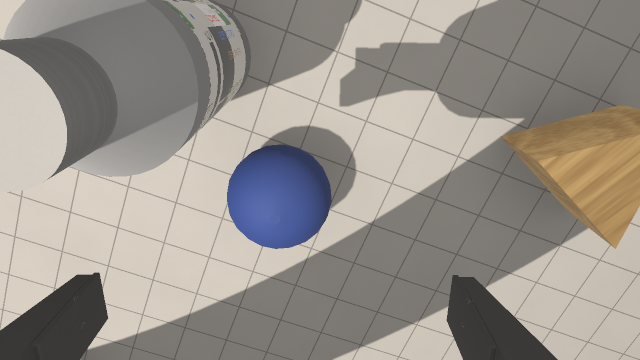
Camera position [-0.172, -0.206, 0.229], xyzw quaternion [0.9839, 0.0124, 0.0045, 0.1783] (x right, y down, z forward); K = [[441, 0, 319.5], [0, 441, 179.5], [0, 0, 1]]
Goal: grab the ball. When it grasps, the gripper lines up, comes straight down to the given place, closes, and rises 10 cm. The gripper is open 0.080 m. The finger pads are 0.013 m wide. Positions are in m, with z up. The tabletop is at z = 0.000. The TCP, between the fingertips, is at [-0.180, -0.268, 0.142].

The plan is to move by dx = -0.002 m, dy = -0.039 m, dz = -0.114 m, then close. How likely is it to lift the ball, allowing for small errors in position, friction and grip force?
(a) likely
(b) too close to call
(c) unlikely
b
